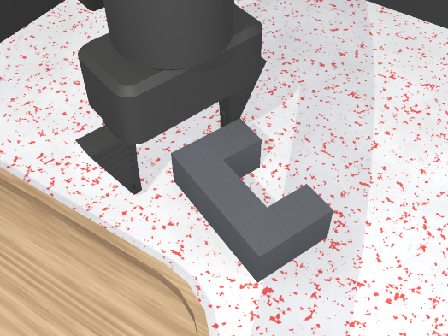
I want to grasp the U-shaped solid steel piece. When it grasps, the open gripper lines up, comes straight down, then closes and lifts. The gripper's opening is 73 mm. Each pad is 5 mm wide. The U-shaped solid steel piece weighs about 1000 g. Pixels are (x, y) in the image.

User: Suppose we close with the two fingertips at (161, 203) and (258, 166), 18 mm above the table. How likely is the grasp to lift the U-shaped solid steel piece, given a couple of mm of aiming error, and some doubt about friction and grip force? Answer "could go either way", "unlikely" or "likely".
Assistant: could go either way
